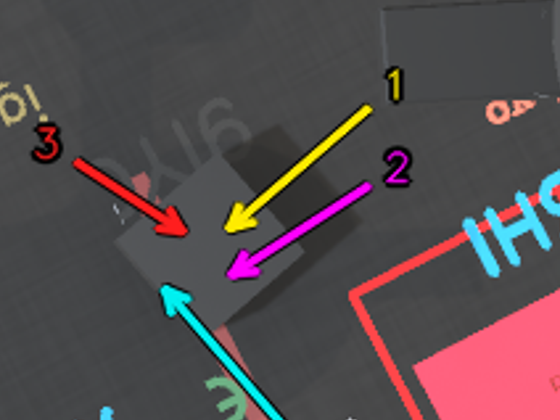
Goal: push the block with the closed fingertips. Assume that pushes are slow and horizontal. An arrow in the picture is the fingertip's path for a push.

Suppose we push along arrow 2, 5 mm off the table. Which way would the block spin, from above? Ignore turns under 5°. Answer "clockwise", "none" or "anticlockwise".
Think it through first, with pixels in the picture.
The push goes from (367, 186) to (232, 274).
In the picture, it goes mostly left.
The center of mass is at (207, 247).
The push's line passes below the center of mass.
Pushing left, below the center of mass, turns it clockwise.
Answer: clockwise
